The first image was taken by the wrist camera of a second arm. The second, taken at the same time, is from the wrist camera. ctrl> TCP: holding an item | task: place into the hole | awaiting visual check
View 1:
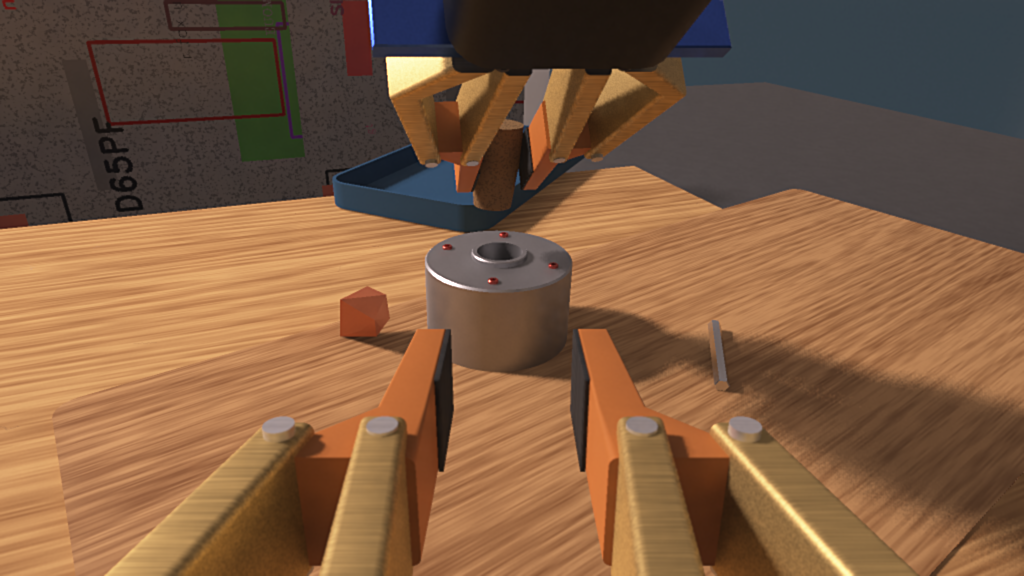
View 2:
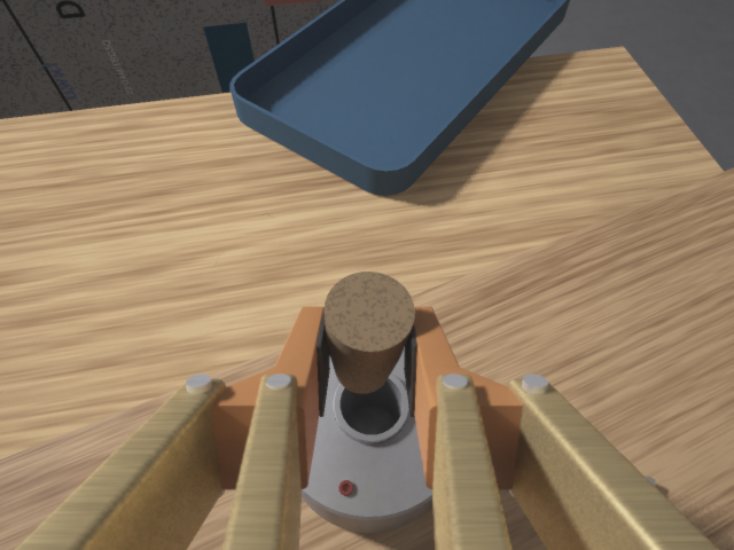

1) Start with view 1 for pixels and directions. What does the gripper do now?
Tilt the item's back end 3 deg left, pivoting on its bottom. Shift the item 3.7 mm right and 3.6 mm closer to the camera. Then slide it straight in.
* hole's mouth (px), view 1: (499,251)
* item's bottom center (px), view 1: (492,204)
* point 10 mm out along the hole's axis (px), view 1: (500,230)
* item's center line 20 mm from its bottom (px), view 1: (495,160)
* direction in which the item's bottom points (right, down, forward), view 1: [-0.08, 0.90, 0.44]
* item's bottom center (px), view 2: (362,366)
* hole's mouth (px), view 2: (371,403)
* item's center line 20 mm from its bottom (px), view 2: (365,338)
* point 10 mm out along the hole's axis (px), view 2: (371,392)
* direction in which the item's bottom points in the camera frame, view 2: [-0.06, 0.54, 0.84]
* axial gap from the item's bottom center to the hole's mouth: 21.0 mm
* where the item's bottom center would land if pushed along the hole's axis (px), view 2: (362,390)
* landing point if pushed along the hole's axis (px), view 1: (491,247)
